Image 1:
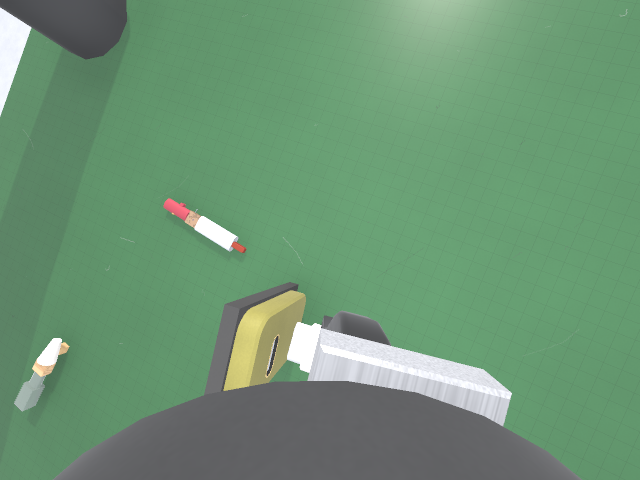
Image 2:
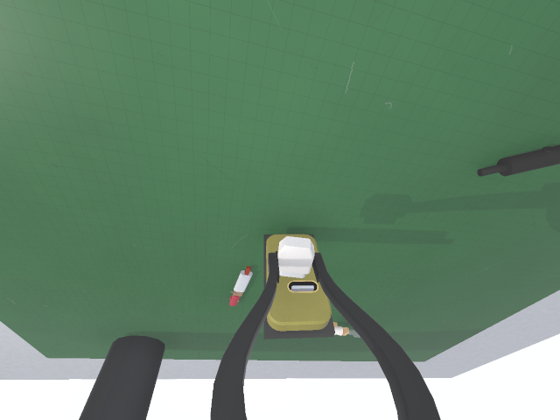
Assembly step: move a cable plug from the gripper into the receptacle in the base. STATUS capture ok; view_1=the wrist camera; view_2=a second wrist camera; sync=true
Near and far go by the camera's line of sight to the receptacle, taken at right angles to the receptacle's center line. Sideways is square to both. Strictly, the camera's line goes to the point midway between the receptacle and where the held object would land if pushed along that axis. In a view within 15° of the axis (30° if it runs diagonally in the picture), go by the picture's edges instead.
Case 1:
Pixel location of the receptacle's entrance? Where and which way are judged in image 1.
(272, 355)
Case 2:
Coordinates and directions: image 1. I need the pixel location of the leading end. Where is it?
(292, 340)
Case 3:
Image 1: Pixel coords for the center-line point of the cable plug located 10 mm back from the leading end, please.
(311, 346)
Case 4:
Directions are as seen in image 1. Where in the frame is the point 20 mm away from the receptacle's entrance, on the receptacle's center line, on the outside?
(311, 368)
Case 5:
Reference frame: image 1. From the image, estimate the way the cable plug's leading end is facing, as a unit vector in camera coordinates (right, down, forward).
[-0.95, -0.24, 0.20]
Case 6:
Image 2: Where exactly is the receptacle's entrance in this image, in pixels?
(302, 286)
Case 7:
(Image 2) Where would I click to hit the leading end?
(291, 272)
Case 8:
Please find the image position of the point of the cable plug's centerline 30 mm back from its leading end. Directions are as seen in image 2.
(297, 243)
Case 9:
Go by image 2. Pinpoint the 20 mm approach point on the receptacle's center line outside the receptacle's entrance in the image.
(306, 269)
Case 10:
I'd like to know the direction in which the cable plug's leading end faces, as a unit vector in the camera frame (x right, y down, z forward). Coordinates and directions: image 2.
[-0.08, 0.76, 0.65]
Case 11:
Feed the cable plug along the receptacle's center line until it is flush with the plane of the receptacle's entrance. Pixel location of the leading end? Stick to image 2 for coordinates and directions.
(291, 278)
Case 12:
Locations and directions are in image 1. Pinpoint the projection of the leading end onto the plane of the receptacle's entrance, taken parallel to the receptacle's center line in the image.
(280, 336)
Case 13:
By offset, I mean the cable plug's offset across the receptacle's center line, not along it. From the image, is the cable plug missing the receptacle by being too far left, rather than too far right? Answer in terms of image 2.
Yes
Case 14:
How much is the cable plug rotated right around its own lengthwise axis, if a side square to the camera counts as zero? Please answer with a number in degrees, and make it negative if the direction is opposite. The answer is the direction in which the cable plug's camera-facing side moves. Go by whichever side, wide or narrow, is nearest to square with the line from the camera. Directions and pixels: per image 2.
7
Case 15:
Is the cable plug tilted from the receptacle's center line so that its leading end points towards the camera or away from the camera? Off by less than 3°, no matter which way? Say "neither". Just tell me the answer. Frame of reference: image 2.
neither
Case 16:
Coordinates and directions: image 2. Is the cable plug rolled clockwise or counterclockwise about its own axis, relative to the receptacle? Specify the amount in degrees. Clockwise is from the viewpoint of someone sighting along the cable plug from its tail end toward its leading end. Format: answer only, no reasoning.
clockwise, 7°
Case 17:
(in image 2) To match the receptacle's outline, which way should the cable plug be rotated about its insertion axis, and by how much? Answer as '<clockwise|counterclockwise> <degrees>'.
counterclockwise 7
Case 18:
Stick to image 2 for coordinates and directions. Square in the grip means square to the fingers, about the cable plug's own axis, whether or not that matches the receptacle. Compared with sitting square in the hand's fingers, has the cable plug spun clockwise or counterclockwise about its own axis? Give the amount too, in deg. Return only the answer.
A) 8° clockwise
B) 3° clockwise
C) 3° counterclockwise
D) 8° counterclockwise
A
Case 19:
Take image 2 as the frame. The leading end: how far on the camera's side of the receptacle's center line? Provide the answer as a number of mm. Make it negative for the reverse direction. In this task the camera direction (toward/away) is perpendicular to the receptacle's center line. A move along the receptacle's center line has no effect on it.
-4
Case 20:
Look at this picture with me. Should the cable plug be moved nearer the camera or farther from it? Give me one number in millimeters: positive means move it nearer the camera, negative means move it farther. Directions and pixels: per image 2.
+4 mm
